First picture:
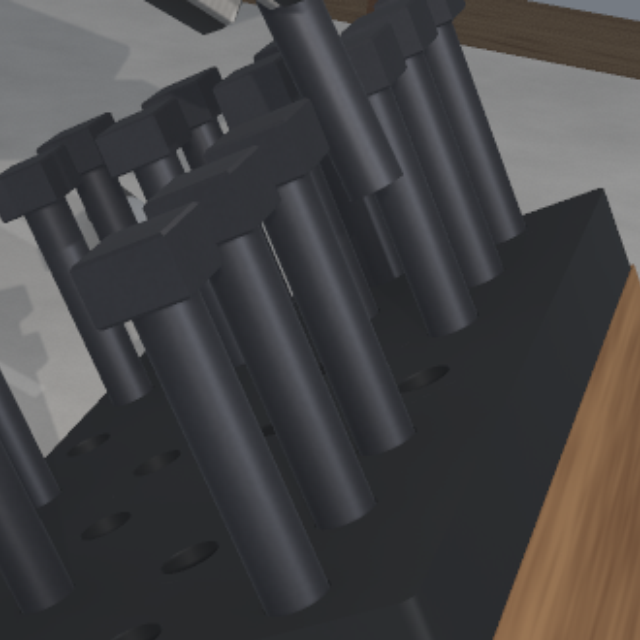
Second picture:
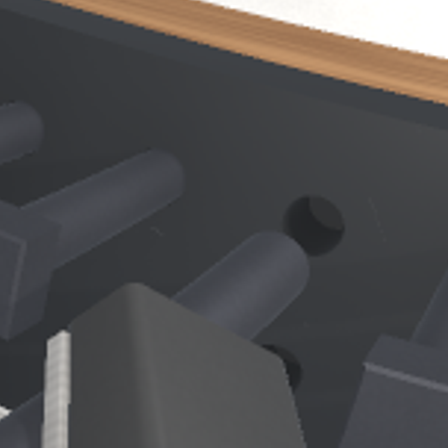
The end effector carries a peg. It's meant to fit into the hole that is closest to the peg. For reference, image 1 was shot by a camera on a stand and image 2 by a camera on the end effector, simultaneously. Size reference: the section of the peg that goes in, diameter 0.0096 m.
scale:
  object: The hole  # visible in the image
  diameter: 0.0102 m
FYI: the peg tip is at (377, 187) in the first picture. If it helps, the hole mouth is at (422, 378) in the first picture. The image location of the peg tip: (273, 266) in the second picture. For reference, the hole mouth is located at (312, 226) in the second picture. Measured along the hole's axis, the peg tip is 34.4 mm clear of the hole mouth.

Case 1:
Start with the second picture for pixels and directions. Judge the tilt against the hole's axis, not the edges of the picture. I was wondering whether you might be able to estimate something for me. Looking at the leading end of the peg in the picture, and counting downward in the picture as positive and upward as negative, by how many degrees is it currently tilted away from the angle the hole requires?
-4°
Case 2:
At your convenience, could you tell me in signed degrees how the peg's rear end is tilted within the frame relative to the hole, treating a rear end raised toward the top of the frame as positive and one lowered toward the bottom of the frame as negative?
-4°
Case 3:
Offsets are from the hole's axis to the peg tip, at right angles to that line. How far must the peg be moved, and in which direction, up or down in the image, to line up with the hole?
5.3 mm down
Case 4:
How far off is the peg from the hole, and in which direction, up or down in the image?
5.3 mm up
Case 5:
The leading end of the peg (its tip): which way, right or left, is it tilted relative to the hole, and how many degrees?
Right, 5°
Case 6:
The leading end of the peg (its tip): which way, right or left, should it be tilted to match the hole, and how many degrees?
Left, 5°
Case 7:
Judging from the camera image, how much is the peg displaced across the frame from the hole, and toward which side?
4.9 mm toward the right
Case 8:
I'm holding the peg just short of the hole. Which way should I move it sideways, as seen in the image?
Left.
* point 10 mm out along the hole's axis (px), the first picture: (401, 326)
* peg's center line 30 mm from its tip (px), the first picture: (295, 15)
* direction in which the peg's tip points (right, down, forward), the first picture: [0.46, 0.84, 0.27]
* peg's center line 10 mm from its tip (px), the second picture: (238, 297)
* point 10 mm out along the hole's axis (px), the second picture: (293, 244)
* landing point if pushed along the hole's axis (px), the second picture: (344, 196)
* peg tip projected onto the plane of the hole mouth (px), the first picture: (450, 376)
